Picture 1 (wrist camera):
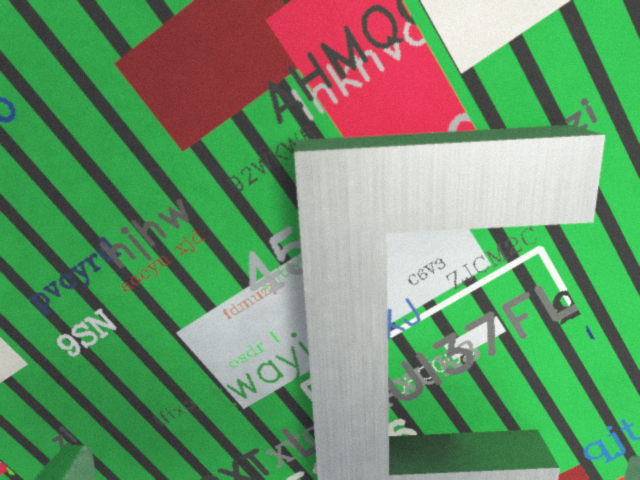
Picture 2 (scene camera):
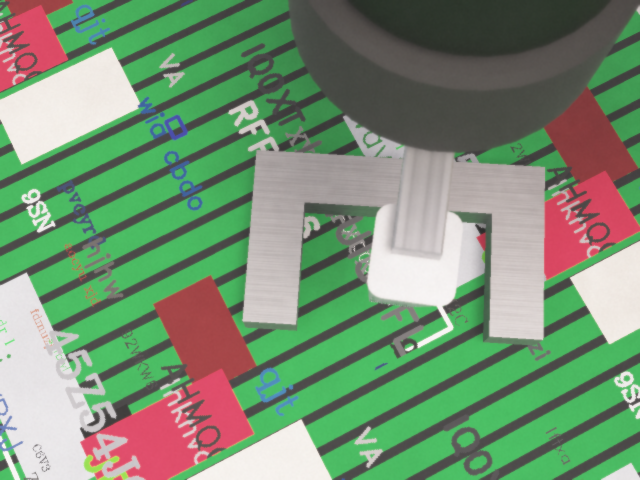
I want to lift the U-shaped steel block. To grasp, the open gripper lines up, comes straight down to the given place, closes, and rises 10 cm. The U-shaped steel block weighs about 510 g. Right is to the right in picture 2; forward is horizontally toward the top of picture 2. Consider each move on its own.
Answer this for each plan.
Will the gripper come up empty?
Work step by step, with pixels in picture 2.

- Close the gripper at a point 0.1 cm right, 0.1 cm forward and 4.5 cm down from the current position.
Open fingertips: [385, 312] and [416, 70]
Their height above the table: 0.8 cm
Way in: clear.
The fingers overlap it by 0.8 cm from their tips.
Width at the pads: 2.0 cm
Once gripped, the pads press on it head-on.
Weight: about 510 g
Center of mass: [396, 226], 1.6 cm horizontally from the middle of where it's gripped
The pads can hold that.
Answer: No.

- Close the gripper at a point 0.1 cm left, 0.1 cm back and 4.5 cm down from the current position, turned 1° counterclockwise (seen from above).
Open fingertips: [383, 316] and [409, 73]
Their height above the table: 0.7 cm
Way in: clear.
The fingers overlap it by 0.8 cm from their tips.
Width at the pads: 2.0 cm
Once gripped, the pads press on it head-on.
Weight: about 510 g
Center of mass: [396, 226], 1.6 cm horizontally from the middle of where it's gripped
The pads can hold that.
Answer: No.

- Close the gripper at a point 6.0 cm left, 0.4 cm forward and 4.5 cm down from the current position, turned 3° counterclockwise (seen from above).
Open fingertips: [235, 305] and [261, 63]
Their height above the table: 0.7 cm
Way in: a finger hits the U-shaped steel block at [247, 311].
Answer: Yes.

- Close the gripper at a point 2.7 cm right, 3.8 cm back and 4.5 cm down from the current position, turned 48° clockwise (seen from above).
Open fingertips: [362, 354] and [575, 213]
Their height above the table: 0.8 cm
Way in: clear.
The fingers overlap it by 0.8 cm from their tips.
They meet a corner or a slope.
That's too steep for friction to hold.
Answer: Yes.

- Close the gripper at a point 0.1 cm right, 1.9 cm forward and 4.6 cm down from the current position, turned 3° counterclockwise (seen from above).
Open fingertips: [392, 267] and [409, 30]
Their height above the table: 0.6 cm
Way in: clear.
The fingers overlap it by 0.9 cm from their tips.
Width at the pads: 1.9 cm
Once gripped, the pads press on it head-on.
Weight: about 510 g
Center of mass: [396, 226], 1.6 cm horizontally from the middle of where it's gripped
The pads can hold that.
Answer: No.
